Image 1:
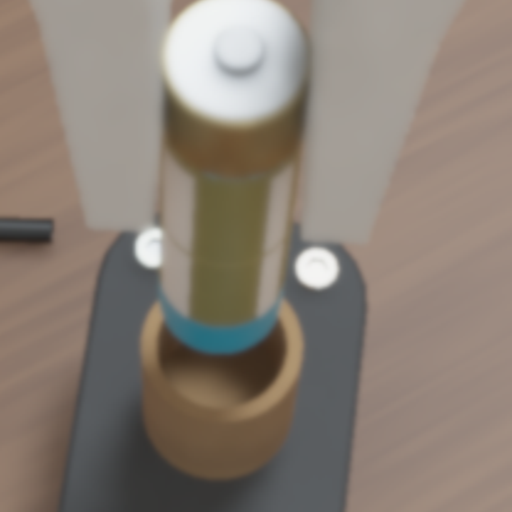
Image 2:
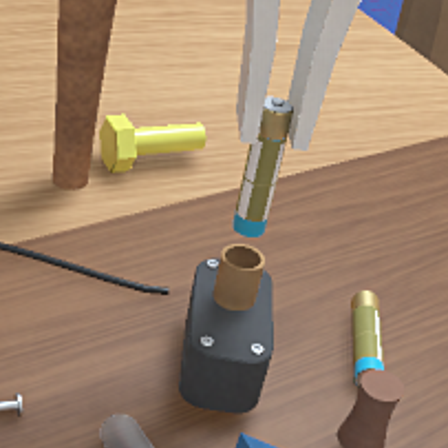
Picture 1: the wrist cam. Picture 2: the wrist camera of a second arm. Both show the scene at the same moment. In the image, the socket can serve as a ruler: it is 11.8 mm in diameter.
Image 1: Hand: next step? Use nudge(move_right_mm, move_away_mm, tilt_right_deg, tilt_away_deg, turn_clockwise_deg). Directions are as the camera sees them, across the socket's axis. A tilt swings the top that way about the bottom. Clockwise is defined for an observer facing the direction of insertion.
nudge(0.4, -0.2, 0, 0, 0)
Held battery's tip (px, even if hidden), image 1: [220, 297]
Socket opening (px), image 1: [222, 345]
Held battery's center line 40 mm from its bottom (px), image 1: [236, 82]
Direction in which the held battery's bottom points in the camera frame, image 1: [-0.06, 0.46, 0.89]
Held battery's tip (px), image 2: [248, 228]
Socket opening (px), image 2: [243, 257]
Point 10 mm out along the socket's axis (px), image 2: [249, 231]
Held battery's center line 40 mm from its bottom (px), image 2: [273, 116]
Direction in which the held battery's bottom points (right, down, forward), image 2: [-0.13, 0.83, 0.55]
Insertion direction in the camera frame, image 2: [-0.12, 0.83, 0.55]
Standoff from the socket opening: 11.0 mm
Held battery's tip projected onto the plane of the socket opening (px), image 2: [242, 256]
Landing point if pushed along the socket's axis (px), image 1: [217, 343]
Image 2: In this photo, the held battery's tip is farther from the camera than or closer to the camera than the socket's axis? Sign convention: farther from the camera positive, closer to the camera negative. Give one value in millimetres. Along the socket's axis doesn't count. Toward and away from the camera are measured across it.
+0.1
